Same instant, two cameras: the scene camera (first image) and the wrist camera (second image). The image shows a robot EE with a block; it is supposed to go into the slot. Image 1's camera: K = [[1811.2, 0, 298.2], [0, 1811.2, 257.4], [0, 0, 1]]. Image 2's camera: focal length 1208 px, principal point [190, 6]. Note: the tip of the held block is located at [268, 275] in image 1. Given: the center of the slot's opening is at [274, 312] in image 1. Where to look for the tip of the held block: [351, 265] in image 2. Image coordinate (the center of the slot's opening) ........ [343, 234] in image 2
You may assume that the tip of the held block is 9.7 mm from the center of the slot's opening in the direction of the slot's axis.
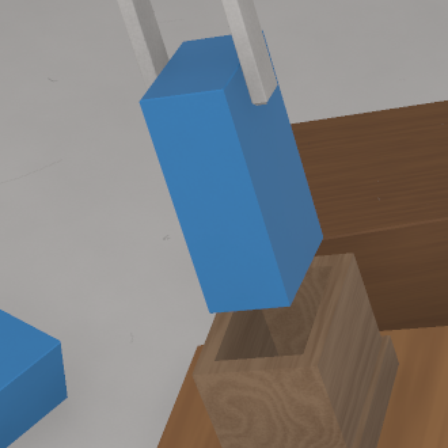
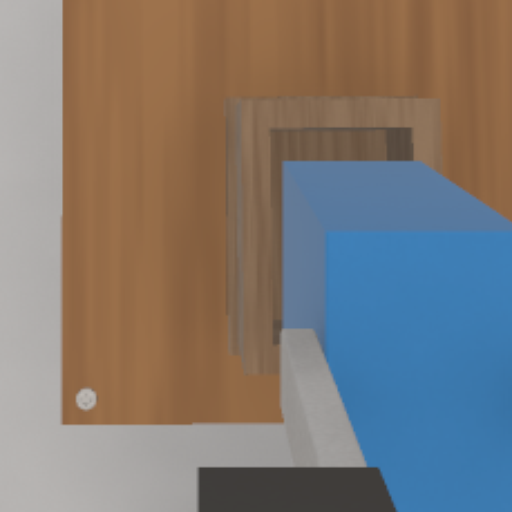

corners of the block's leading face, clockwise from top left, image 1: [247, 245], [323, 238], [290, 307], [209, 314]
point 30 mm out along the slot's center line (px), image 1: [243, 228]
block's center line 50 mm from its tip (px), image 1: [218, 117]
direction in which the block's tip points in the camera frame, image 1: [0.26, 0.85, 0.46]
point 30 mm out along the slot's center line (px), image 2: [366, 248]
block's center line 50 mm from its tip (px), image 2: [402, 347]
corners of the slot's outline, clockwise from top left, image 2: [269, 128], [412, 127], [419, 343], [273, 344]
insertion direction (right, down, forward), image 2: [0.01, 0.12, 0.99]
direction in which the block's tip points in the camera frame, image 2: [0.00, 0.00, 1.00]
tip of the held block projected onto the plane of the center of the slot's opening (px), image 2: [345, 260]
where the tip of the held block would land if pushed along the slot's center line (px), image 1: [277, 302]
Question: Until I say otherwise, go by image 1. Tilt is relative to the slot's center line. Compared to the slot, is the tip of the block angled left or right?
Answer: Left.
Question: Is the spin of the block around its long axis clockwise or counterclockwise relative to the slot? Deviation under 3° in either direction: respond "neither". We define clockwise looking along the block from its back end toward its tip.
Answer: neither
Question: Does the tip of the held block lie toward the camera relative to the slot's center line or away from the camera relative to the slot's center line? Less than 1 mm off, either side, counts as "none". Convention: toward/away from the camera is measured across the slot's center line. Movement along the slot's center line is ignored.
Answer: away
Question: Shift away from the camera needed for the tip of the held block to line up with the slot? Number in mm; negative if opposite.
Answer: -4
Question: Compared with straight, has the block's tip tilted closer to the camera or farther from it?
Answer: Closer to the camera.
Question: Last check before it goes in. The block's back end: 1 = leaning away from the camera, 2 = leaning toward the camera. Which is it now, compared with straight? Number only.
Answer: 1
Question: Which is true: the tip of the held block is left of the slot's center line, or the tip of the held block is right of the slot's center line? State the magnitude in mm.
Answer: right, 2 mm
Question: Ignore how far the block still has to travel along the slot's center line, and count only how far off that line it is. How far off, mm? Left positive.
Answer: -2 mm
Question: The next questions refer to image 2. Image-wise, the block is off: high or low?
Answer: Low
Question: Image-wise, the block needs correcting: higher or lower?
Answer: Higher
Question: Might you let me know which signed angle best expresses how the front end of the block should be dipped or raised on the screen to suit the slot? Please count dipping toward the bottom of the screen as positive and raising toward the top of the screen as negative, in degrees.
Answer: +7°
